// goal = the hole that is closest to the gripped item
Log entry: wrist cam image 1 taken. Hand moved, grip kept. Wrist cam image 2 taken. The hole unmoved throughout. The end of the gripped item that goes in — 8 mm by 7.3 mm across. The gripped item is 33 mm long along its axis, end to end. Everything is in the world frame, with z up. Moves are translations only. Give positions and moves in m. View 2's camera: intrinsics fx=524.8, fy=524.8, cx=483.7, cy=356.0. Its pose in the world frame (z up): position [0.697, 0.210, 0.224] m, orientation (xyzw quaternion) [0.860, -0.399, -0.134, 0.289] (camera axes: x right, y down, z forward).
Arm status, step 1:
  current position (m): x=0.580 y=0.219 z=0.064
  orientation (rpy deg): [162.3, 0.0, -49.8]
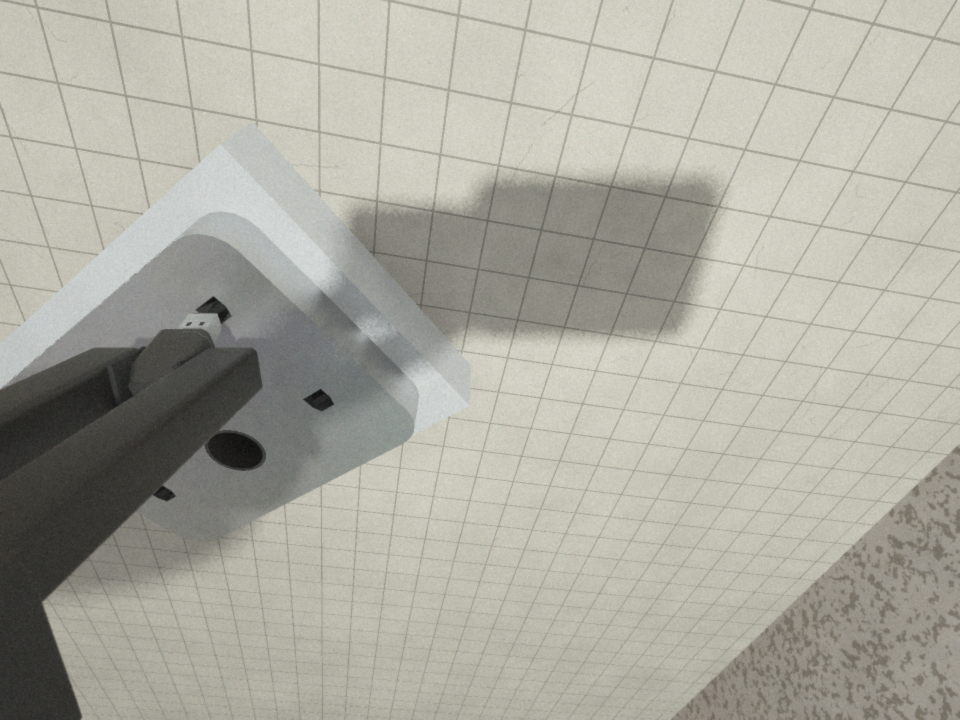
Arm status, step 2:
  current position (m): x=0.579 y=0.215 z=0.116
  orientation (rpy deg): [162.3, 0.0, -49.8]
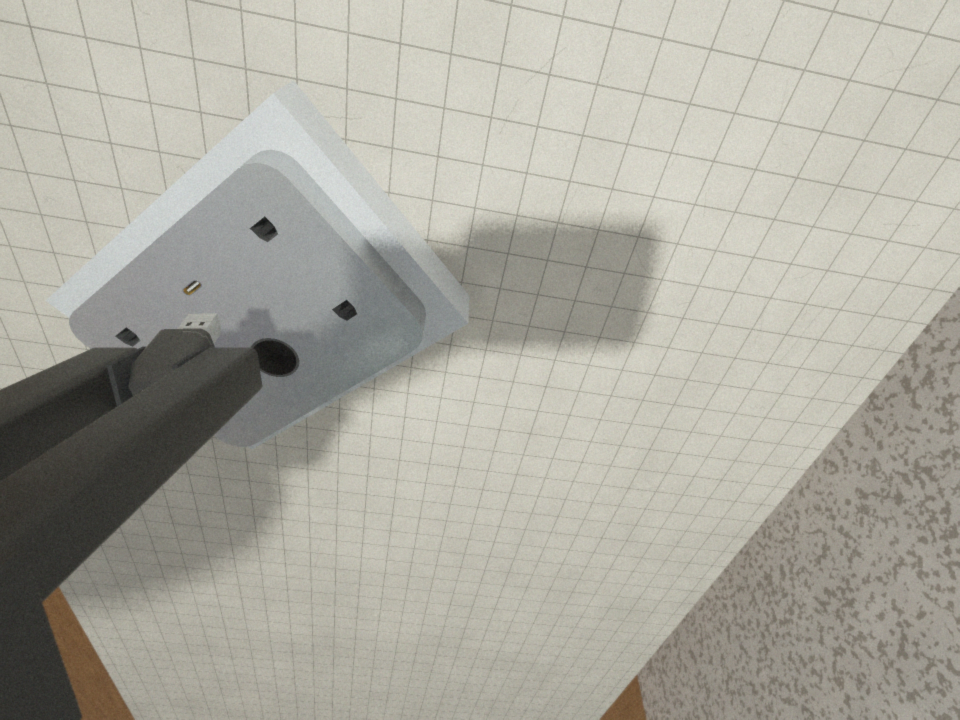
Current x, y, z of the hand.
x=0.579 y=0.215 z=0.116
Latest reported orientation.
[162.3, 0.0, -49.8]
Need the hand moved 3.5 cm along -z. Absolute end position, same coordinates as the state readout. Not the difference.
x=0.579 y=0.215 z=0.081
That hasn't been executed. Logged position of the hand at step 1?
x=0.580 y=0.219 z=0.064
